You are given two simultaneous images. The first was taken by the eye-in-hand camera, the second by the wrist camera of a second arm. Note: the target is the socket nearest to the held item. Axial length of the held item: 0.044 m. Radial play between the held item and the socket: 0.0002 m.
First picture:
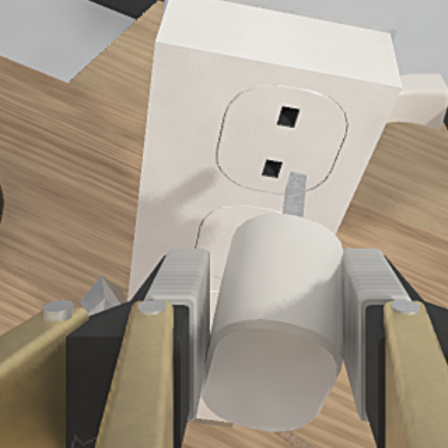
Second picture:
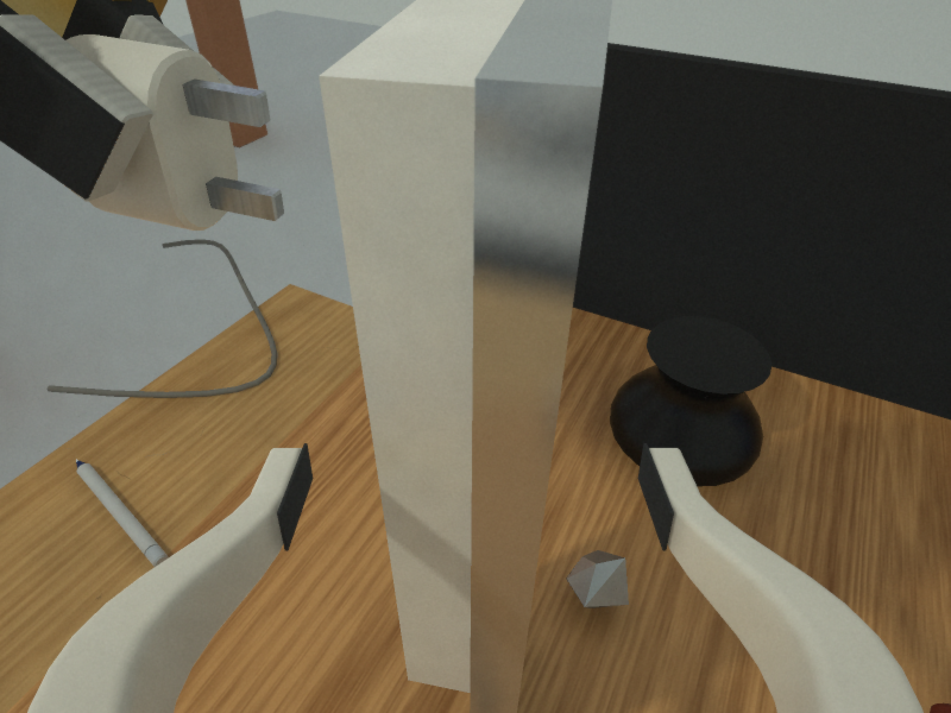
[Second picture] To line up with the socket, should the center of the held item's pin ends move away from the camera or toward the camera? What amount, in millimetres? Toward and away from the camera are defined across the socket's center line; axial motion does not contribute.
Away, 2.6 mm
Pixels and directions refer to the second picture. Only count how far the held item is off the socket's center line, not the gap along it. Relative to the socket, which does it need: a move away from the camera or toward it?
away
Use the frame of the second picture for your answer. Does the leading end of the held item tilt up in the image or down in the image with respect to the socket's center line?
Down
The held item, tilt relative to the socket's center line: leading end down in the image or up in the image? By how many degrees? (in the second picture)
Down, 5 degrees
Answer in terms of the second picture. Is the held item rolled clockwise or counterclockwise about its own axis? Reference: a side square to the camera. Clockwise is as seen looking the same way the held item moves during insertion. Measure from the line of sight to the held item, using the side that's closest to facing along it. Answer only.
Clockwise
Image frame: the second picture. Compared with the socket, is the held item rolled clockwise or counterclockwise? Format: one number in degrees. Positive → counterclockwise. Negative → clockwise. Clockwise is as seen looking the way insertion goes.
1
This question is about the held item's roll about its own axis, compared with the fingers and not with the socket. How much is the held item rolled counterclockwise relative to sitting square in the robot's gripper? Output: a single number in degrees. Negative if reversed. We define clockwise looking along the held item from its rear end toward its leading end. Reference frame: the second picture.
-11
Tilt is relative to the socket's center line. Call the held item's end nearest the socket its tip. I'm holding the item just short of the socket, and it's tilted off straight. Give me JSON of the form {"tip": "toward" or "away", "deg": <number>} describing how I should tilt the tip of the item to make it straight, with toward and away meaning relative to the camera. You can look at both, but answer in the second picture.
{"tip": "away", "deg": 3}
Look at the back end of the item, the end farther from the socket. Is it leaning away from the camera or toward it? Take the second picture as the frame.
Away
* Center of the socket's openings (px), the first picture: (279, 144)
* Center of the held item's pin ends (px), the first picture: (286, 210)
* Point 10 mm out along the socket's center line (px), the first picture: (279, 169)
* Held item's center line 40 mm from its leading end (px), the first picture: (269, 362)
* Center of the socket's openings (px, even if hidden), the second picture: (385, 176)
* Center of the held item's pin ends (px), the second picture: (272, 160)
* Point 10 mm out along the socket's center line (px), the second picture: (342, 172)
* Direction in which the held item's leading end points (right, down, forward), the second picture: [0.96, 0.22, -0.17]
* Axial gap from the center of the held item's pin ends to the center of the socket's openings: 25.3 mm
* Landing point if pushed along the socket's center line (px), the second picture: (382, 170)
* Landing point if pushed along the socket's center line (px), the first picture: (287, 139)
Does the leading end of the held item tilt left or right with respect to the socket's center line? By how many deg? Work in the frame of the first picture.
Right, 4 degrees
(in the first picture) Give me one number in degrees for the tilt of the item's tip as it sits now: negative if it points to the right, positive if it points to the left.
-4°
